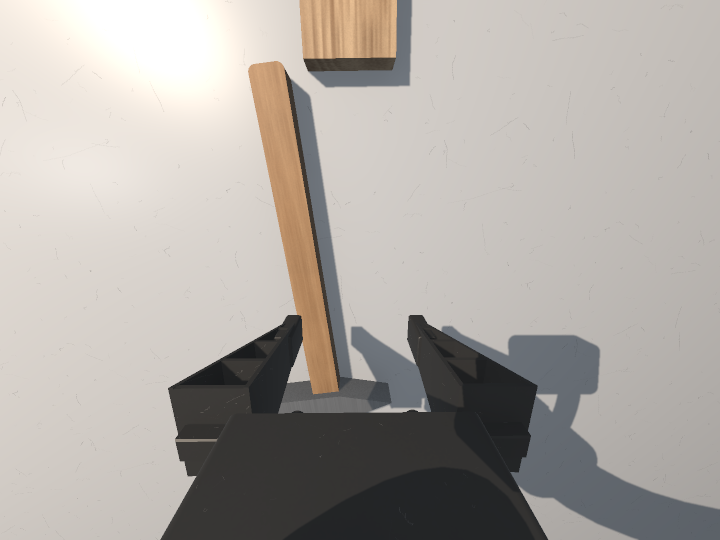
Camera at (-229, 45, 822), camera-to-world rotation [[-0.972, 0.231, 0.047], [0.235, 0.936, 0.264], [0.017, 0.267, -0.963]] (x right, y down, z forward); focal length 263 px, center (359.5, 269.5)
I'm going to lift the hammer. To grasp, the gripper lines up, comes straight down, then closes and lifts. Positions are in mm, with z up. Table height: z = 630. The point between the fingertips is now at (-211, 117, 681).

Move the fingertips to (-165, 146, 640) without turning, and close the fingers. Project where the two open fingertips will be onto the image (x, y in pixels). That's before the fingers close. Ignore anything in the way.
(266, 348) and (346, 348)

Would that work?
Yes.
